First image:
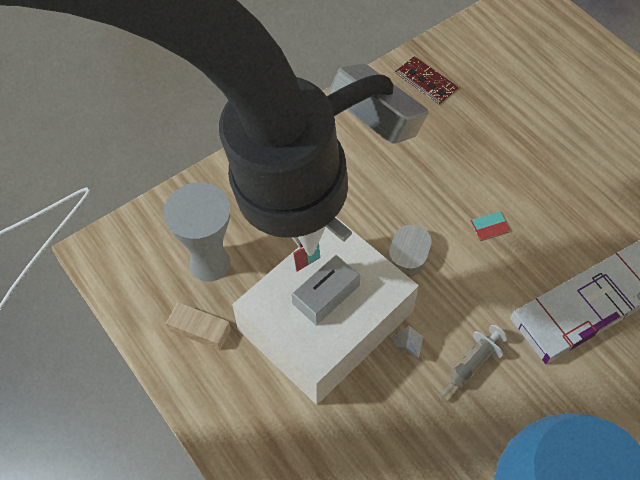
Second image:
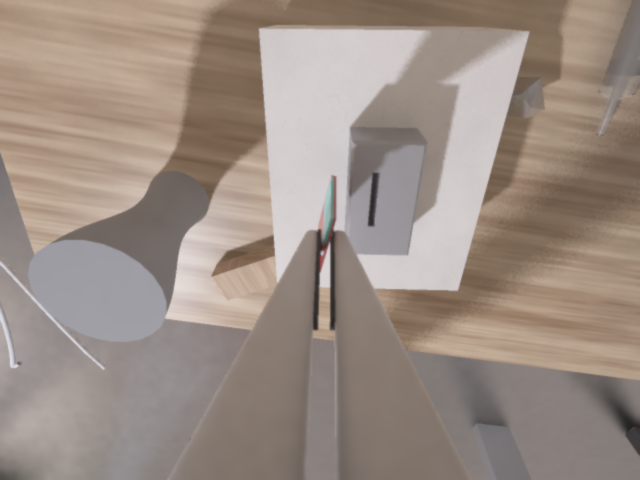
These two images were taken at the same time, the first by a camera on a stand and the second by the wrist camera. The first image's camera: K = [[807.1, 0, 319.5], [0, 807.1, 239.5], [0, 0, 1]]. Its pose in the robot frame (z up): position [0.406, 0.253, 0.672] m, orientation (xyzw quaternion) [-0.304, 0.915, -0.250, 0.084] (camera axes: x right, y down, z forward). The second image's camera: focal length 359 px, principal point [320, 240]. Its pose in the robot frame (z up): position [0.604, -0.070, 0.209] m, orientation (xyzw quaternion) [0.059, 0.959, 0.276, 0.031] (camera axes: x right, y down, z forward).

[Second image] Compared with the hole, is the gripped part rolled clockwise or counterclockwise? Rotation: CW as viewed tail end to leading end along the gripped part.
clockwise
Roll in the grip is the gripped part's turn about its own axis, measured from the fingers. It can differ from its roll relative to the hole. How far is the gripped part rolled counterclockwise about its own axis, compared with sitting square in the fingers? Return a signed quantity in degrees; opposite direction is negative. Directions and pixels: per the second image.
-12
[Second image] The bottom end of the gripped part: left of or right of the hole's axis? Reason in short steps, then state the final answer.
Leading end at [327, 201], hole at [373, 200]
Gap along the axis ≈ 1.5 mm
Pushed straight in, it lands at [327, 199]
Its miss has a component of 46.2 px left
Scale that way ≈ 2.4 px/mm
Offset = 46.2 / 2.4 = 19.3 mm
=> left
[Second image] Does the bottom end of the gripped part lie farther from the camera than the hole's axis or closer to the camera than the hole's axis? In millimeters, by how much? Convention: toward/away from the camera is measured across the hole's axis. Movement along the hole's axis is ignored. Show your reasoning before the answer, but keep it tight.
The second image: leading end at [327, 201], hole at [373, 200]
The first image: leading end at [308, 264], hole at [324, 279]
Let g be the gap along the axis, d the offset away from the second image's camera, and s the offset to the right in the second image
s ≈ -19.3 mm
In the second image it looks -4.3 mm out along the axis: 0.45 g + 0.88 d + 0.12 s = -4.3
In the first image it looks 12.8 mm out along the axis: 0.47 g - 0.71 d - 0.52 s = 12.8
Solving: g = 1.4 mm, d = -3.0 mm
=> closer, 3.0 mm
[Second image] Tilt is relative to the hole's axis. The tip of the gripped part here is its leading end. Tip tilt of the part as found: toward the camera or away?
As found, the tip is tilted 3° toward the camera.
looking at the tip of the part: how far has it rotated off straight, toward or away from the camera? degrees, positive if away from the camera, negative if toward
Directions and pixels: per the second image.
-3°
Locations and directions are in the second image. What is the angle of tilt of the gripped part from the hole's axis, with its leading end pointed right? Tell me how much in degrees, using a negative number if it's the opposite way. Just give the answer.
1
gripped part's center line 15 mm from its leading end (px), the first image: [306, 256]
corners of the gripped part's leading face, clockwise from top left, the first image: [295, 270], [319, 256], [320, 258], [296, 272]
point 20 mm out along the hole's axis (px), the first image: [324, 268]
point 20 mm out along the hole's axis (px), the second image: [378, 224]
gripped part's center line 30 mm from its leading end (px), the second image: [325, 243]
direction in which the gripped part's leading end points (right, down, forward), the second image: [0.04, -0.58, 0.81]
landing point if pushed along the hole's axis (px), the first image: [308, 265]
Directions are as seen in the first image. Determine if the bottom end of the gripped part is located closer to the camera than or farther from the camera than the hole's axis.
farther
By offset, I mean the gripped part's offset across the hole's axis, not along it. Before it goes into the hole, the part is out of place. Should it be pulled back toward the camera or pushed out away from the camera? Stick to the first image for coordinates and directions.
Pulled back
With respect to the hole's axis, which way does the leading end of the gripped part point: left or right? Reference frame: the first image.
right
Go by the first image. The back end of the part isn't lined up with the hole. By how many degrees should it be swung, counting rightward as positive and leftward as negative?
+3°
